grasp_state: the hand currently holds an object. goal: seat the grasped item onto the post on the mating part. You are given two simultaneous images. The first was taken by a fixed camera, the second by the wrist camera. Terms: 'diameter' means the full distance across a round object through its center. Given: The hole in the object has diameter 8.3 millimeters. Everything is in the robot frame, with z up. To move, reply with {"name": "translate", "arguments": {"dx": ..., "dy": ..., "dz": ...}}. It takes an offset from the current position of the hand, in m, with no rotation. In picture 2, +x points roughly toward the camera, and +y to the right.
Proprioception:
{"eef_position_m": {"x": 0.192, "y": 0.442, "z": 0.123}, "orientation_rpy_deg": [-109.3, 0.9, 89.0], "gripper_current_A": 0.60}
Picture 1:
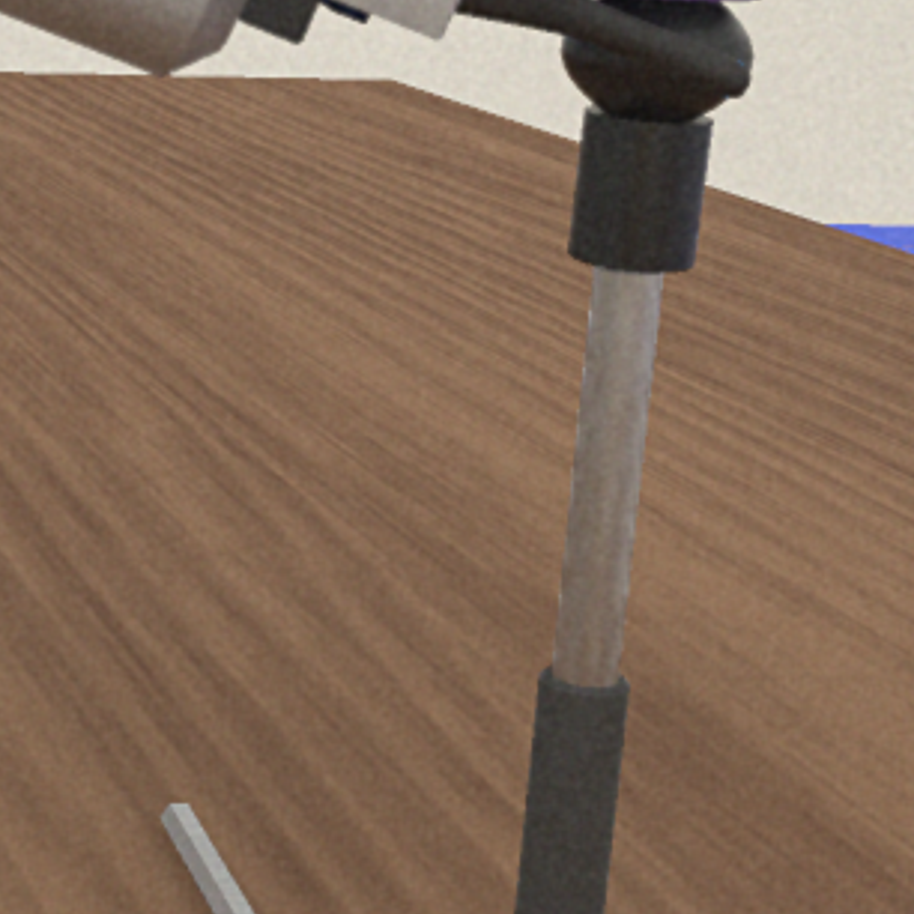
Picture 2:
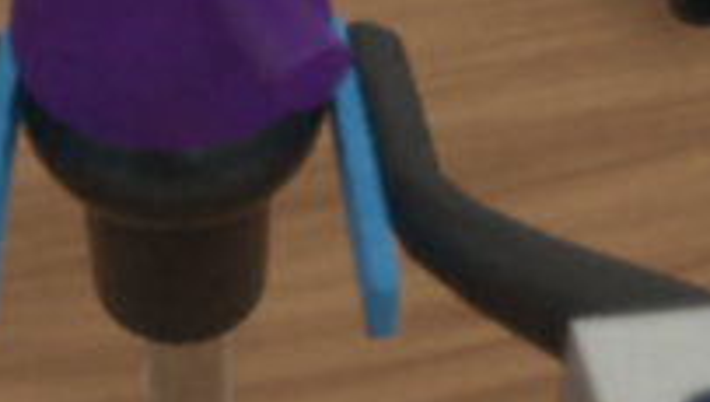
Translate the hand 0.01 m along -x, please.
{"name": "translate", "arguments": {"dx": -0.010, "dy": 0.000, "dz": 0.000}}
